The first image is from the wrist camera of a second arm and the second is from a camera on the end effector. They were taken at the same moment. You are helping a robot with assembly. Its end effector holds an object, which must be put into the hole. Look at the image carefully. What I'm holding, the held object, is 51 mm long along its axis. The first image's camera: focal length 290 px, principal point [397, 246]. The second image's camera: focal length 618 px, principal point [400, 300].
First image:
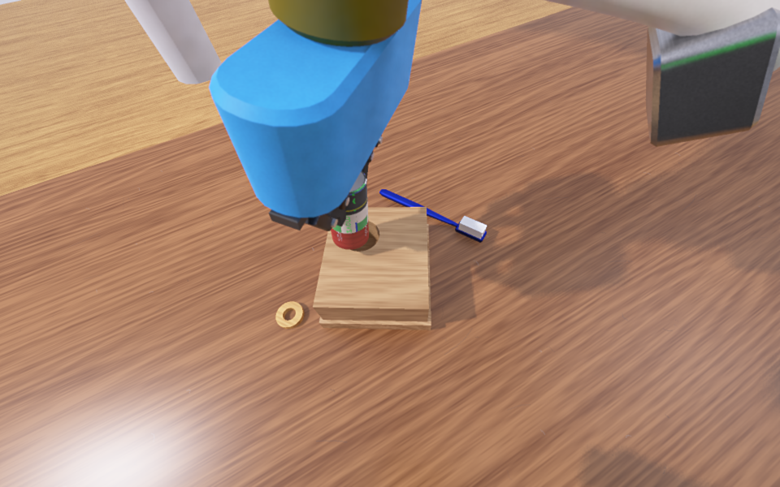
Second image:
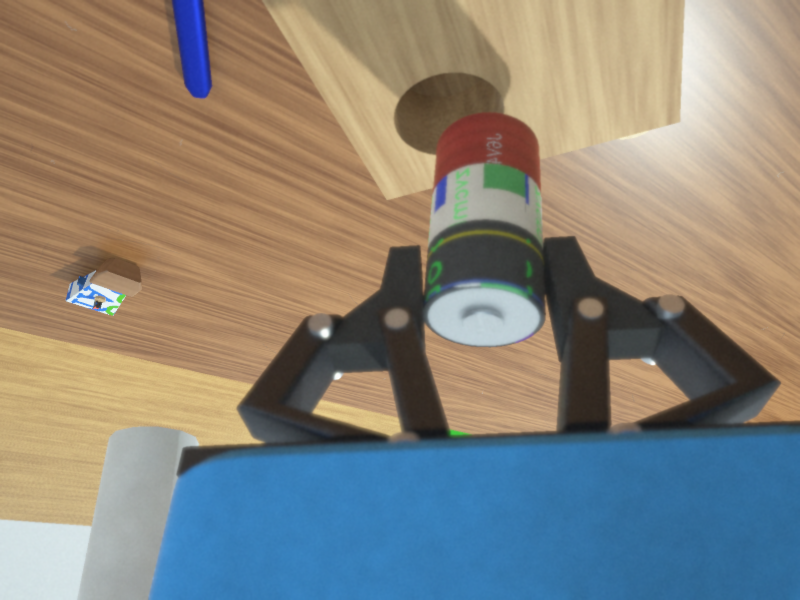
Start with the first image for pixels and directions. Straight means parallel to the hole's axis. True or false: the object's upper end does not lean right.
false
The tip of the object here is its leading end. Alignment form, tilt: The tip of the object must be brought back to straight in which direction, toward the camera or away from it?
The tip must be brought back 4° away from the camera.
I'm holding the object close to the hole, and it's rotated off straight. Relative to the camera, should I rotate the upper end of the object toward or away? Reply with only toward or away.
toward
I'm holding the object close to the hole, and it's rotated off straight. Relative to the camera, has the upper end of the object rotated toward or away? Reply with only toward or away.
away
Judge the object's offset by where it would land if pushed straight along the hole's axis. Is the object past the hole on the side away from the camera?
No
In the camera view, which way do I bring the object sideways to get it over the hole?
To the right
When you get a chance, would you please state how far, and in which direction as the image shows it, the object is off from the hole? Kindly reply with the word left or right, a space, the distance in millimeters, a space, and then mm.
left 7.0 mm
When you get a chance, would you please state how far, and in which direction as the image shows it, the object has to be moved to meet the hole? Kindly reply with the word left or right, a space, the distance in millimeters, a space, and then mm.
right 7.0 mm
